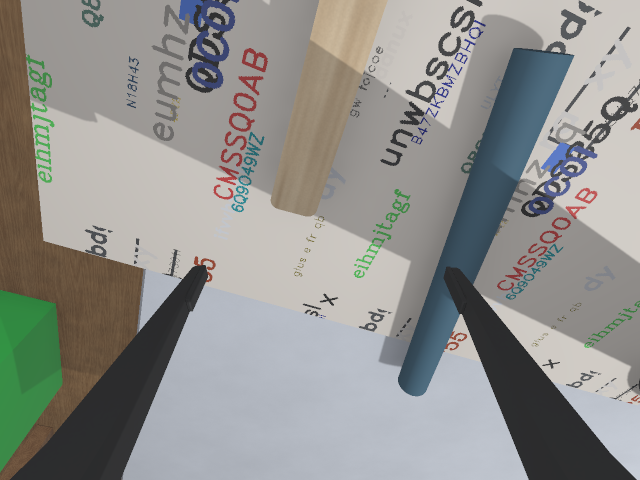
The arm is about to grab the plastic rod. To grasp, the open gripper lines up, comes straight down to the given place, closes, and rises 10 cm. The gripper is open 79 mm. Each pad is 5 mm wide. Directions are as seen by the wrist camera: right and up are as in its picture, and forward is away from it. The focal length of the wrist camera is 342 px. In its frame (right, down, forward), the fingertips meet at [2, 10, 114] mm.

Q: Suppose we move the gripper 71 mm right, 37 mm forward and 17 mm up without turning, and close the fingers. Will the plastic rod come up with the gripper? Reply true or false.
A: false

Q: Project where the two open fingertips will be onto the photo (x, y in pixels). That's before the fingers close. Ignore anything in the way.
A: [395, 225] and [576, 226]

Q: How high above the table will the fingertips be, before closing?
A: 24 mm

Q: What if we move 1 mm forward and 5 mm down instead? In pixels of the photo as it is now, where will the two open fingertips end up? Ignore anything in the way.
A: [208, 283] and [443, 285]

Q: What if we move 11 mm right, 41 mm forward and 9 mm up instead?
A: [260, 241] and [434, 242]
